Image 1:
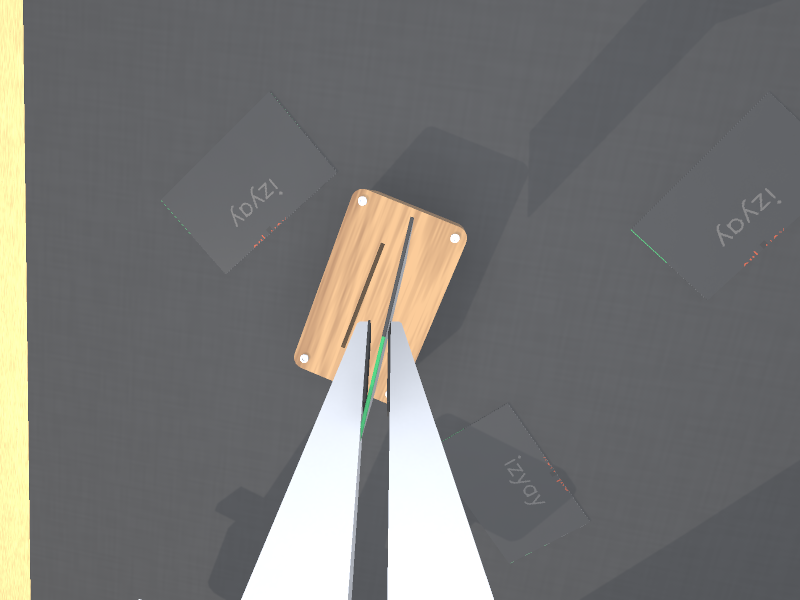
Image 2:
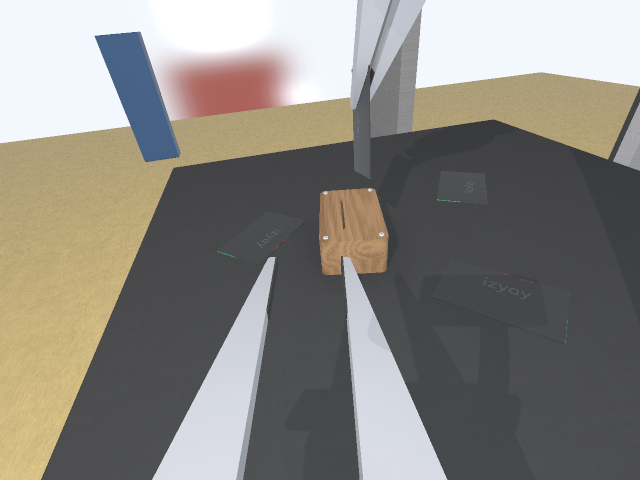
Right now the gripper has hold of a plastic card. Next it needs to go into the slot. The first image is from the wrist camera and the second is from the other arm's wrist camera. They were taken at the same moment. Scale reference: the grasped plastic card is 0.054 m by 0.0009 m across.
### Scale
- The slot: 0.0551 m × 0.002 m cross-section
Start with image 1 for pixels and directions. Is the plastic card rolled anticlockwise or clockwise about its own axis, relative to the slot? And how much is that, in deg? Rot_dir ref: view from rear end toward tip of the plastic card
anticlockwise, 9 deg

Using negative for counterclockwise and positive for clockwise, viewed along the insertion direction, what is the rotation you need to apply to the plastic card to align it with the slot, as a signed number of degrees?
+9°

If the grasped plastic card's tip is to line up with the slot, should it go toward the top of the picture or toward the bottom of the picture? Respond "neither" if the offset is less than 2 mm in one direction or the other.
up

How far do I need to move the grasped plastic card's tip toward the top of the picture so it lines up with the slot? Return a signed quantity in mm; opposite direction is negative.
4.6

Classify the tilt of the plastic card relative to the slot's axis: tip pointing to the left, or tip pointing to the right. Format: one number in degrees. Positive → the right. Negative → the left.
-6

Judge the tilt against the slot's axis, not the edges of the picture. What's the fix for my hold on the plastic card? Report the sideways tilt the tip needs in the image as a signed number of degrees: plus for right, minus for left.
6°

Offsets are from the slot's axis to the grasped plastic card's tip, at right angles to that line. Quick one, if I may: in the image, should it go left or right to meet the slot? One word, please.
left

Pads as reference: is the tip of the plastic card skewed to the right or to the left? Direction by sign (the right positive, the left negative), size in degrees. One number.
0

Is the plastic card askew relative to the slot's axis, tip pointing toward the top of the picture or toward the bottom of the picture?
down

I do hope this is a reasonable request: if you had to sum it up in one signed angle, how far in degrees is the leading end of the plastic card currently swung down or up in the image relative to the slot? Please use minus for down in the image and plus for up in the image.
-14°

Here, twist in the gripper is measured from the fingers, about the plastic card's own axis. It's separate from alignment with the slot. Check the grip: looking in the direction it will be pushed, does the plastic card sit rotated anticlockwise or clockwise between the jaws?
It sits rotated clockwise between the jaws.

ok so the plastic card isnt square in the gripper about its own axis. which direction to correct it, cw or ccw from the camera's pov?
ccw
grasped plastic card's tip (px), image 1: (389, 325)
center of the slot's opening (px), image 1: (362, 296)
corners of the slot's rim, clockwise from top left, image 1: (380, 243), (384, 244), (344, 347), (341, 346)
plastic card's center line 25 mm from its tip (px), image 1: (388, 326)
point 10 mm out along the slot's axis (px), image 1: (358, 300)
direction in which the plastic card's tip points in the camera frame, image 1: [0.00, 0.05, 1.00]
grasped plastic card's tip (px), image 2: (361, 174)
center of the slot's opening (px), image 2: (342, 212)
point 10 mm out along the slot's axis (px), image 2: (342, 203)
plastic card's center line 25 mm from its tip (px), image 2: (361, 144)
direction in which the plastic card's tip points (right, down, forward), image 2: [0.06, 0.94, 0.33]
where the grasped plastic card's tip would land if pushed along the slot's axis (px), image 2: (361, 210)
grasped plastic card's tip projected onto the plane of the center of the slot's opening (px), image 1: (398, 306)

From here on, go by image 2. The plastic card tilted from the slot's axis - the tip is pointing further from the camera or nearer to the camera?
nearer

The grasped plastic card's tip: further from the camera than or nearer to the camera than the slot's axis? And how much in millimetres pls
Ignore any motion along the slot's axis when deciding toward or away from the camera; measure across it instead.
further, 3.2 mm

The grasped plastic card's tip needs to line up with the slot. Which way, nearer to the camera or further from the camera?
nearer

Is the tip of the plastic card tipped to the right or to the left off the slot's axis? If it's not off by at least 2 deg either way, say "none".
none
